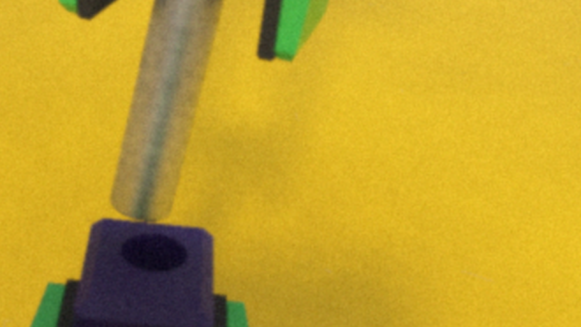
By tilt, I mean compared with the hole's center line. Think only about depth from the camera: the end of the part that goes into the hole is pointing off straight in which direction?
Toward the camera
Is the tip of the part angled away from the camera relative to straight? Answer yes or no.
no
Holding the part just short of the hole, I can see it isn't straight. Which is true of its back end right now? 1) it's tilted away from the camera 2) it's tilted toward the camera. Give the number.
1
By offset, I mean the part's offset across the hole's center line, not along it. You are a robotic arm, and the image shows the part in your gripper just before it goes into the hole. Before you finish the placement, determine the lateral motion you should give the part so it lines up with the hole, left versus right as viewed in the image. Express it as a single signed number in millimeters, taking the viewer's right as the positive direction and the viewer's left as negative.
+2.6 mm
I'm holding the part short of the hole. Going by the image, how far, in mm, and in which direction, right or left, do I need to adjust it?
2.6 mm, right
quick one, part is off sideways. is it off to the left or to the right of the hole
to the left
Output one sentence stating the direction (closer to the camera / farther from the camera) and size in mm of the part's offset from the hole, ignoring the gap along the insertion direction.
The part is 2.5 mm farther from the camera.
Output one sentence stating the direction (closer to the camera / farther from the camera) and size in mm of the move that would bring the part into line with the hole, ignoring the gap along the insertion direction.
Move it 2.5 mm closer to the camera.
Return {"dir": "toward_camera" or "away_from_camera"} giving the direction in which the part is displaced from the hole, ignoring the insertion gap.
{"dir": "away_from_camera"}
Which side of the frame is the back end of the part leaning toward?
Right
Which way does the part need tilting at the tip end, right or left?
Right
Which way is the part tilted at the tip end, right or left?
Left
